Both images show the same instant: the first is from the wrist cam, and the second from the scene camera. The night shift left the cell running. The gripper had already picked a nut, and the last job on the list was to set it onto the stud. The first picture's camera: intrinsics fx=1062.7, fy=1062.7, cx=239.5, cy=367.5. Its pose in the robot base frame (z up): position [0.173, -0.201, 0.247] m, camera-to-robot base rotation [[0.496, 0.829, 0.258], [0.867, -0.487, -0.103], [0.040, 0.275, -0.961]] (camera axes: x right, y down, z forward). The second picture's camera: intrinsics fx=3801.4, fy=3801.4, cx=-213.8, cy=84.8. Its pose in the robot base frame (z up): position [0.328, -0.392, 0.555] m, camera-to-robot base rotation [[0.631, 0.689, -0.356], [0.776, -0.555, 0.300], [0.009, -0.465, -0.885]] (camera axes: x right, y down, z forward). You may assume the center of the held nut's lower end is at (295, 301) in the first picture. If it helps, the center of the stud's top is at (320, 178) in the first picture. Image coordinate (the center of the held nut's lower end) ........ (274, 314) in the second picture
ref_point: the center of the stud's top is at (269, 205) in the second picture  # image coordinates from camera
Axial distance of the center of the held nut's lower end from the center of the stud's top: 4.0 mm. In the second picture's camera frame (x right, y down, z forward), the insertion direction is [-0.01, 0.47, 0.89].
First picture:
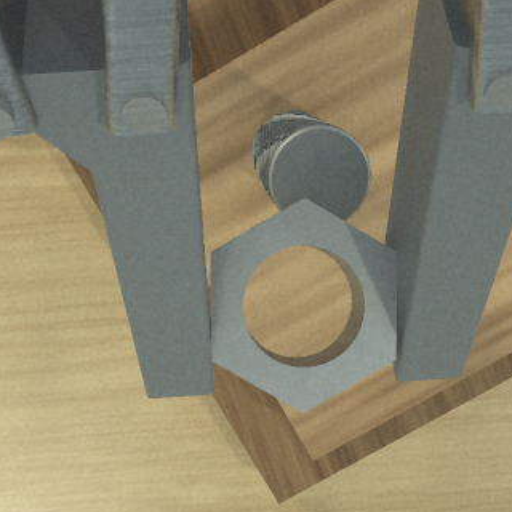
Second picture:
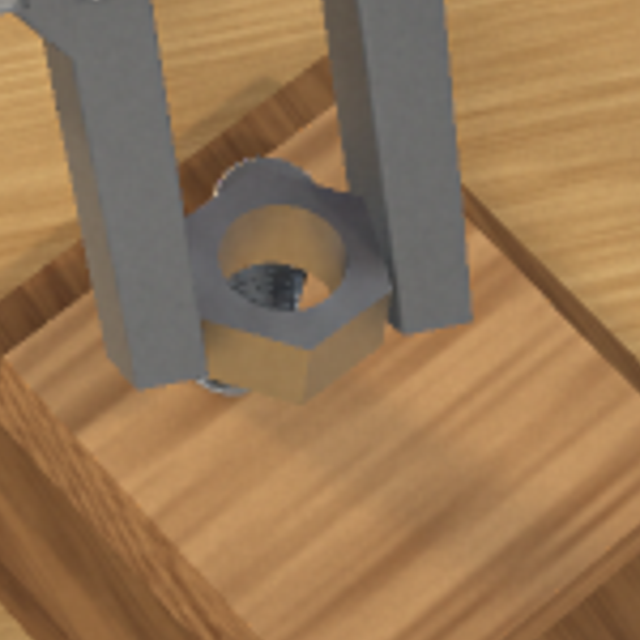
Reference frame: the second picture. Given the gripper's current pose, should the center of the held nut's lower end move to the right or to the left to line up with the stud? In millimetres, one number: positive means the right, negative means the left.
-4.8

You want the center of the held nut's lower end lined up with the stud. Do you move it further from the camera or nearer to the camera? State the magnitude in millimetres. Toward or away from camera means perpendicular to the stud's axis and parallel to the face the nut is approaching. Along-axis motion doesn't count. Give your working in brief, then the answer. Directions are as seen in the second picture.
Leading end at (274, 314), stud at (269, 205)
Gap along the axis ≈ 4.0 mm
Pushed straight on, it lands at (271, 327)
Its miss has a component of 116.4 px nearer to the camera
Scale that way ≈ 6.61 px/mm
Offset = 116.4 / 6.61 = 17.6 mm
Final answer: 17.6 mm further

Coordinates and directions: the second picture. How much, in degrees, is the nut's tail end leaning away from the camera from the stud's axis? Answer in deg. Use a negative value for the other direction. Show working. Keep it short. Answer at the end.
Leading end at (274, 314)
10 mm back along its center line: (280, 272)
If it were straight, that would be at (284, 283)
The difference has a component of 9.7 px further from the camera
At about 6.83 px/mm, that's 9.7 / 6.83 = 1.4 mm
Its tail end leans asin(1.4 / 10) = 8° that way, so its leading end points nearer to the camera
Final answer: 8

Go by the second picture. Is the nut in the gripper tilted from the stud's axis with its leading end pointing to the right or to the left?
right

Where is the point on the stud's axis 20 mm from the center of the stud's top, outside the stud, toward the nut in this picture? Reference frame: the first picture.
(337, 194)

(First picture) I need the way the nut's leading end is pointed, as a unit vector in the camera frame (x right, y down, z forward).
[-0.03, -0.11, 0.99]

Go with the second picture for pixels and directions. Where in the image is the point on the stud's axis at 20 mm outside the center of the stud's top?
(287, 139)

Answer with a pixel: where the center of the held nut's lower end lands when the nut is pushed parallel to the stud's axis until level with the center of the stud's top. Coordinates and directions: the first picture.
(293, 295)
